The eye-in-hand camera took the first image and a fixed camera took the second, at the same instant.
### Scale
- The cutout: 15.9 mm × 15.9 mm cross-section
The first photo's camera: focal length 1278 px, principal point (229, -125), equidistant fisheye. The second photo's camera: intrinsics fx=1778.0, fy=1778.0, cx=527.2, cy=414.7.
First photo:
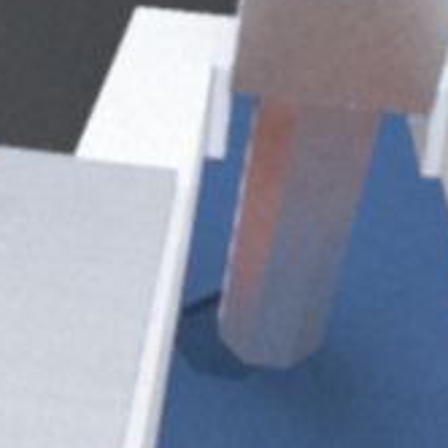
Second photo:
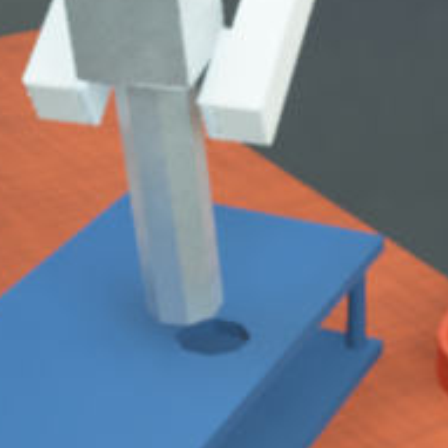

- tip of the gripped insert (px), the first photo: (269, 325)
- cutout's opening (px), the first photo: (226, 335)
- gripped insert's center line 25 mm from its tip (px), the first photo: (292, 222)
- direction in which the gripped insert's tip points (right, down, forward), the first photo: [-0.11, 0.82, 0.56]
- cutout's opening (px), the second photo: (212, 336)
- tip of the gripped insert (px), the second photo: (185, 304)
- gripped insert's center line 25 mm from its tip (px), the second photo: (172, 207)
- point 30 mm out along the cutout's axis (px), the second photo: (207, 216)
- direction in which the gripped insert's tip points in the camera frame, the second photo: [0.00, 0.80, 0.60]
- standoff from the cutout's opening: 7 mm
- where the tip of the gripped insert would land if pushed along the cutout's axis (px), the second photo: (186, 330)
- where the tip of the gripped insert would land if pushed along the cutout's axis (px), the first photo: (266, 346)
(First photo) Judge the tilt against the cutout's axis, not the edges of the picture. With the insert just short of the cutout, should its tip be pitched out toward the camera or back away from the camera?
Back away from the camera
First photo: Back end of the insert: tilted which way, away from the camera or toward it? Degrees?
Away from the camera, 5°
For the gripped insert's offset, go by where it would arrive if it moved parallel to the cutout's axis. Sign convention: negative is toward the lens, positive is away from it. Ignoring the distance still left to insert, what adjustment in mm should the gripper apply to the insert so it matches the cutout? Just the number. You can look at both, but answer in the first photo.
1
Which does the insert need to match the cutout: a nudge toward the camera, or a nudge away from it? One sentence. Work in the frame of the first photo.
It needs a nudge away from the camera.
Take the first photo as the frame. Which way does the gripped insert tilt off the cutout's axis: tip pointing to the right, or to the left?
left
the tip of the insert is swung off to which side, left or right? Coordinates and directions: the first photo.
left
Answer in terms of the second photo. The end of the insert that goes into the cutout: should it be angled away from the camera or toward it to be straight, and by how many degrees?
Toward the camera, 4°
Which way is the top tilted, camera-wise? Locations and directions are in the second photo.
Toward the camera.
